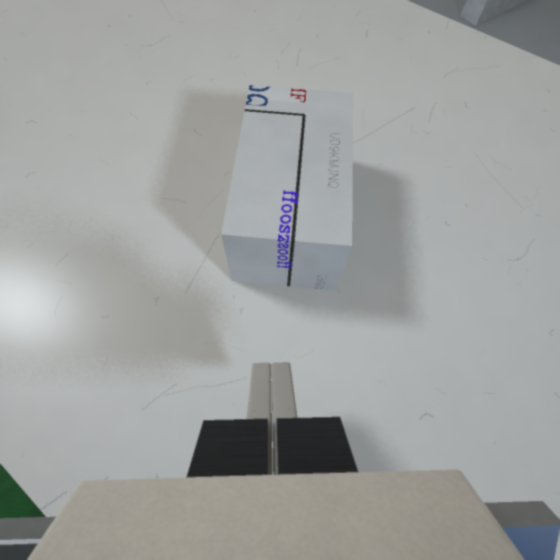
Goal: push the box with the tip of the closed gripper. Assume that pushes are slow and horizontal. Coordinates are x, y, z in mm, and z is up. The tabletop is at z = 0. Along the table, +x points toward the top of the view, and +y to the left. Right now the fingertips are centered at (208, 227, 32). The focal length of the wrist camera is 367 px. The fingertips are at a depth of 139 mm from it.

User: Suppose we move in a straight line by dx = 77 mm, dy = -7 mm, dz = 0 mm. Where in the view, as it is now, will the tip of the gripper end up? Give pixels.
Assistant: (287, 219)

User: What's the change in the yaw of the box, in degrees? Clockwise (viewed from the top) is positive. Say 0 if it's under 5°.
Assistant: 0

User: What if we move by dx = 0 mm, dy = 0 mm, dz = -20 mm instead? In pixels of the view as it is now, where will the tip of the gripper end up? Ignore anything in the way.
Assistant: (271, 396)

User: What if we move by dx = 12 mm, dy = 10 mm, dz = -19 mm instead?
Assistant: (249, 366)

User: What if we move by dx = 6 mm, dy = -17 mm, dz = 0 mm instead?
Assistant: (315, 372)

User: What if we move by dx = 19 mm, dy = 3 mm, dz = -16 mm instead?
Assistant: (266, 350)
